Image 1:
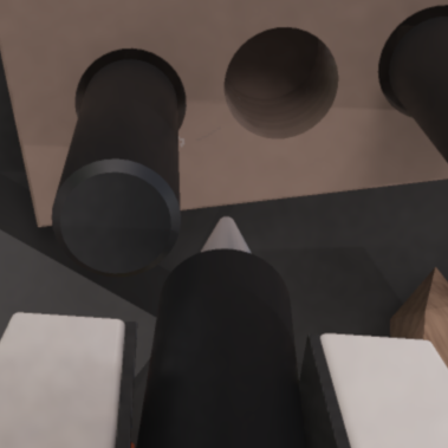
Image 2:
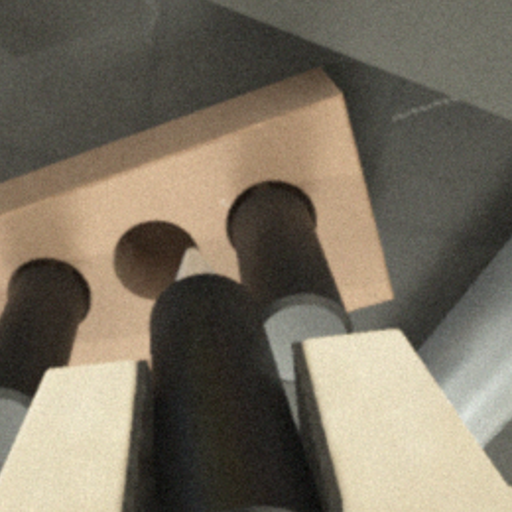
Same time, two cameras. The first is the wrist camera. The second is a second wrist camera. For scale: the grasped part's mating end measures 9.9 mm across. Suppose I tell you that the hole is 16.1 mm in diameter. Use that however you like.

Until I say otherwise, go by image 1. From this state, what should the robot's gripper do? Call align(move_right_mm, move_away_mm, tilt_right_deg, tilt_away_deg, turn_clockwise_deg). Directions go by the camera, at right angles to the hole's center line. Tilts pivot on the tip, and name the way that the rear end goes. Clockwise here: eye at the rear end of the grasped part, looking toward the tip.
align(11.2, -7.7, 4, 1, 0)
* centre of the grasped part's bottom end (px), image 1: (226, 224)
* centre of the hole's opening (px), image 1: (281, 84)
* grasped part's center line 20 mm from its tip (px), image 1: (224, 303)
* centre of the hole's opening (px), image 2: (156, 261)
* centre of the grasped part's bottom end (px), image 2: (192, 254)
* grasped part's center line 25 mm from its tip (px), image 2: (207, 340)
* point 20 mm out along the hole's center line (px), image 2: (152, 314)
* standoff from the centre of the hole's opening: 24.2 mm
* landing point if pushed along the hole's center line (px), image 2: (191, 197)
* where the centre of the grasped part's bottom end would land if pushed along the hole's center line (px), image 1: (217, 155)
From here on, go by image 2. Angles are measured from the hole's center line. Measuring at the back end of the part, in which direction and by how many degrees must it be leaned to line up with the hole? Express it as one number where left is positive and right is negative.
+4°
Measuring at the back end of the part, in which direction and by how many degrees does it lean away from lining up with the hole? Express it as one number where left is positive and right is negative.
-4°
